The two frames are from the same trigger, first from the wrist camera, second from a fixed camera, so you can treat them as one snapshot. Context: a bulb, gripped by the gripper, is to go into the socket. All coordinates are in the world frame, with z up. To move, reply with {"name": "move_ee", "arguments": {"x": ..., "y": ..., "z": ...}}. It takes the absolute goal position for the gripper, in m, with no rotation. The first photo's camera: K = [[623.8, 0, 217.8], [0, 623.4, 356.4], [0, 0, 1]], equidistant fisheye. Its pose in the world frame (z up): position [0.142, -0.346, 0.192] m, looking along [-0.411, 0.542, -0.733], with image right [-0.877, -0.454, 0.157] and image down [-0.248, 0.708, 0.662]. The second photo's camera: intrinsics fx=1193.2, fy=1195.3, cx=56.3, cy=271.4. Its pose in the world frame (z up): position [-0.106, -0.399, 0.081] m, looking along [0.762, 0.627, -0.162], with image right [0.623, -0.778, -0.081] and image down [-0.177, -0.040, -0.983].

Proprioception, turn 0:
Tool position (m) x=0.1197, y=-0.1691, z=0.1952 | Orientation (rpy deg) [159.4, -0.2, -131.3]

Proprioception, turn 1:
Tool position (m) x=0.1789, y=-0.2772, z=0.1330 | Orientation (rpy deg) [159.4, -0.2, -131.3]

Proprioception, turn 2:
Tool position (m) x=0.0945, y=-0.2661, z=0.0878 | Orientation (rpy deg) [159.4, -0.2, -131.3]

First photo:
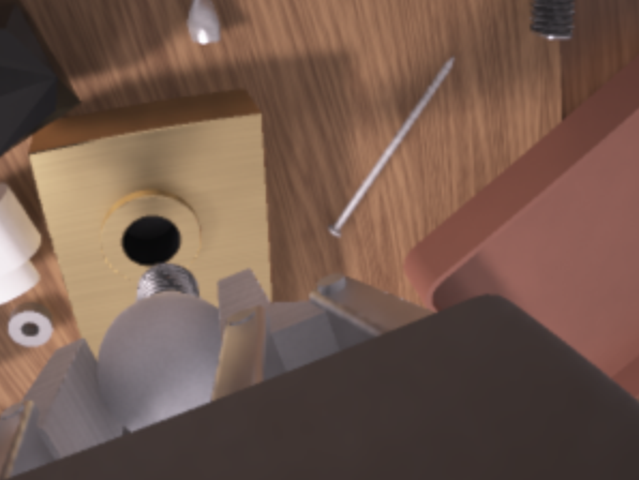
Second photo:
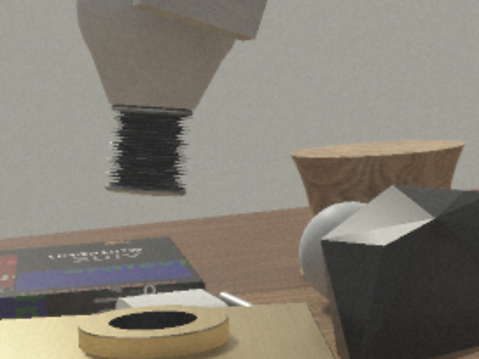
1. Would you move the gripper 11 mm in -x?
{"name": "move_ee", "arguments": {"x": 0.0835, "y": -0.2661, "z": 0.0878}}
